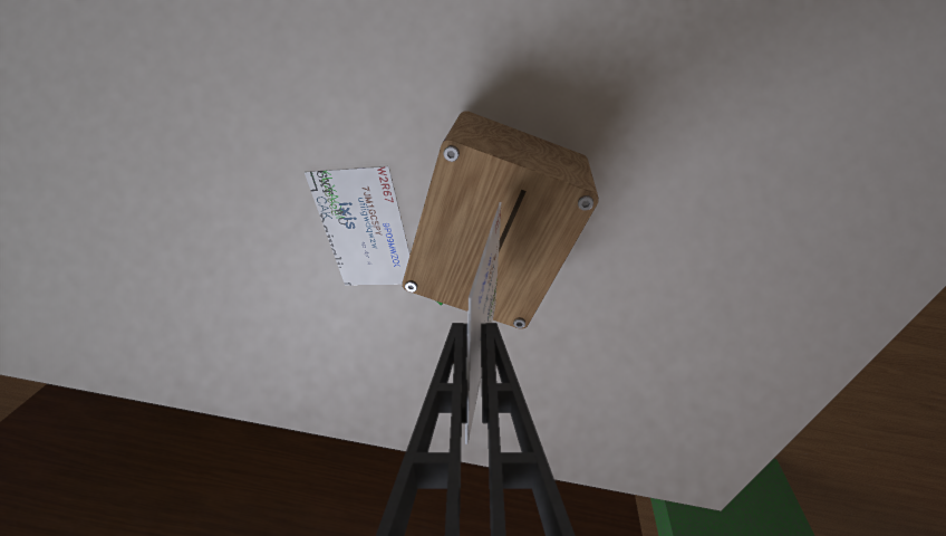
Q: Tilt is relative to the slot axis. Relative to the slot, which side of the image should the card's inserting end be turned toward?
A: Left
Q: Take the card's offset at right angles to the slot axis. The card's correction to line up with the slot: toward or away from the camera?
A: Toward
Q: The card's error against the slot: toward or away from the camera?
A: Away
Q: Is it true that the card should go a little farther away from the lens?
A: No
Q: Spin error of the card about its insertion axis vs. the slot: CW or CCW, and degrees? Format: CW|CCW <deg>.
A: CCW 17.9
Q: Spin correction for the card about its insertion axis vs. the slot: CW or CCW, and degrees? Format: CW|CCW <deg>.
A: CW 17.9
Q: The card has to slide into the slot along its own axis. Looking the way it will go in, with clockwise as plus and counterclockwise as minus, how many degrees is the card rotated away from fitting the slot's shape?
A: -17.9°
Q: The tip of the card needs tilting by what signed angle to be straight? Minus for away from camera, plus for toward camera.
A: +8.8°
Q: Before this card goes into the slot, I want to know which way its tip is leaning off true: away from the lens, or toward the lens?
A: Away from the lens
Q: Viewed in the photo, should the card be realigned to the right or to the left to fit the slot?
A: Right
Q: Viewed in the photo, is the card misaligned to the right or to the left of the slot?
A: Left
